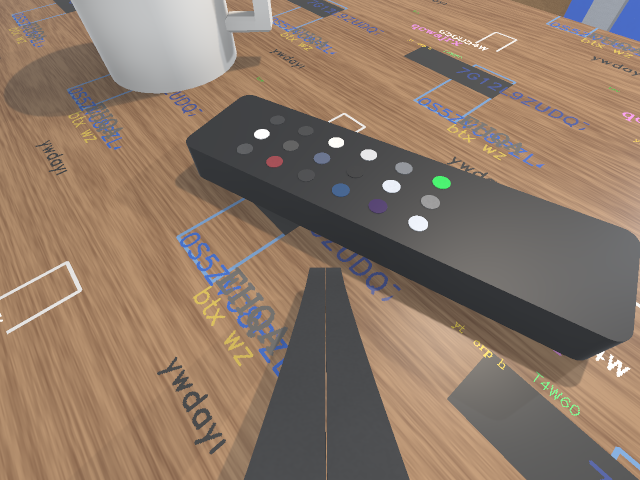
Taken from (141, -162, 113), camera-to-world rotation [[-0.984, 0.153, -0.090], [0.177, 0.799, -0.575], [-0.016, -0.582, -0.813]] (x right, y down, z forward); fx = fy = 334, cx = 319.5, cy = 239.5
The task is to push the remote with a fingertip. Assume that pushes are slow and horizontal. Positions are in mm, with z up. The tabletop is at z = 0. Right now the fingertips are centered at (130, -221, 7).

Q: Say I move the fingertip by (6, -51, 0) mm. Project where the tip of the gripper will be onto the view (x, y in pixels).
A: (291, 179)

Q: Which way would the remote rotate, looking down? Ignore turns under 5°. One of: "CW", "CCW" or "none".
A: CW
